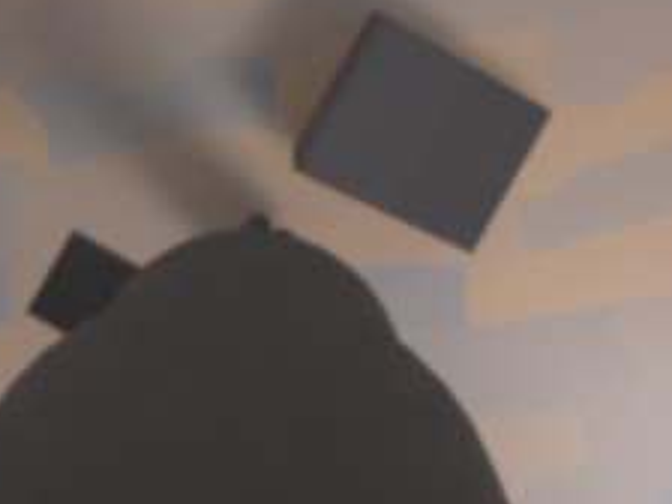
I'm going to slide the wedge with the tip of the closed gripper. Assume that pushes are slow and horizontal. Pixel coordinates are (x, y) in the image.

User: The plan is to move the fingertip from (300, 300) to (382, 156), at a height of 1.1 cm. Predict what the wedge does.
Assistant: It slides along with almost no turn.
